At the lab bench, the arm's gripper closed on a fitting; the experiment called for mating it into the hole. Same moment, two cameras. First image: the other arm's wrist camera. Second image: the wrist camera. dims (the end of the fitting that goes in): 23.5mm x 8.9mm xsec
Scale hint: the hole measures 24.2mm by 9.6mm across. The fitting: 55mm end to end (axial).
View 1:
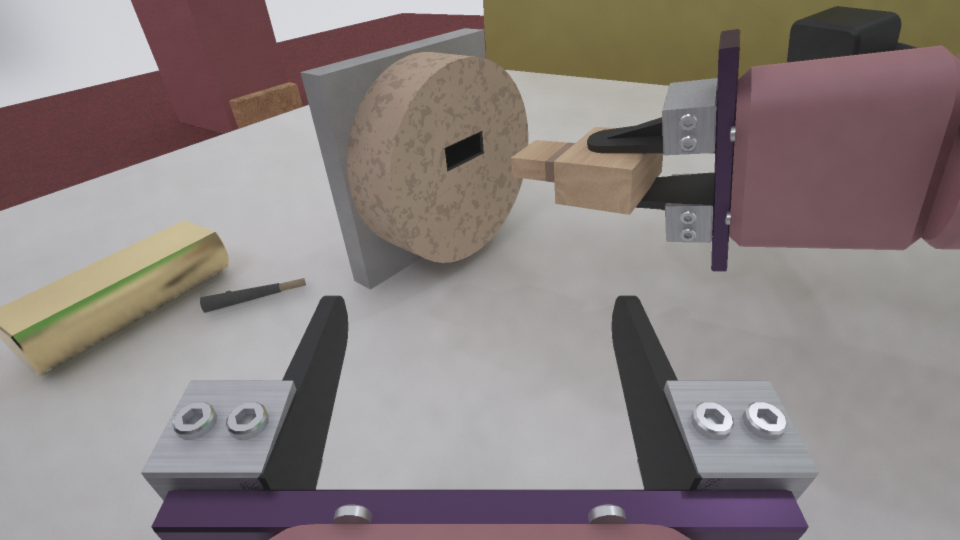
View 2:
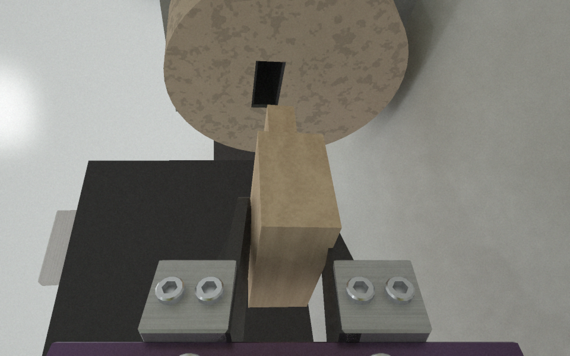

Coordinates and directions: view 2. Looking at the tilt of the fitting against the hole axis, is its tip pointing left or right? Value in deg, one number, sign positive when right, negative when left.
1

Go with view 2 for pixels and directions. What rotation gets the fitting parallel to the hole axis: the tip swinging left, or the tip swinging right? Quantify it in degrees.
left, 1°
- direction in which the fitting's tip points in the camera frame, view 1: [-0.85, -0.20, 0.49]
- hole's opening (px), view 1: (465, 150)
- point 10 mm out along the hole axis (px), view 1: (481, 154)
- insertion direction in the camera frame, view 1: [-0.76, -0.32, 0.57]
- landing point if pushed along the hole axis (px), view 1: (475, 146)
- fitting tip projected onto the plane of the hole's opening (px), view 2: (269, 72)
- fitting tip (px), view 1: (523, 157)
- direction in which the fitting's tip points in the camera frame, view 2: [-0.07, -0.76, 0.65]

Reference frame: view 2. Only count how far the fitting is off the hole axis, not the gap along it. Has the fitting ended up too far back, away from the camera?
No
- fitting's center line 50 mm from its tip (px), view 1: (634, 169)
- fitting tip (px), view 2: (276, 130)
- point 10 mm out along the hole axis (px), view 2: (269, 104)
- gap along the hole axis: 28.9 mm

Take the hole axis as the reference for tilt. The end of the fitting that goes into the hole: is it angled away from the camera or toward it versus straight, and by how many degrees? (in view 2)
Away from the camera, 10°

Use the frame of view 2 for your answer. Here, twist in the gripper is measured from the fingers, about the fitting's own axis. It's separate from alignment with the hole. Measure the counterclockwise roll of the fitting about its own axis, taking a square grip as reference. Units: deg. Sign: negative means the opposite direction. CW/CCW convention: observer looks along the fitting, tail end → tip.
-8
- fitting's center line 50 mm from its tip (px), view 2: (286, 255)
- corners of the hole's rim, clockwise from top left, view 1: (446, 149), (481, 133), (482, 152), (448, 169)
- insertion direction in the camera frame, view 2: [-0.10, -0.85, 0.51]
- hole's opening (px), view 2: (267, 86)

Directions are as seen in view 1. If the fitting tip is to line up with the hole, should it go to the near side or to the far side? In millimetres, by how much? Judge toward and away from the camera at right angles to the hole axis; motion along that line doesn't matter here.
near side, 6.7 mm

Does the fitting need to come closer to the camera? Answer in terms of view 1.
Yes.
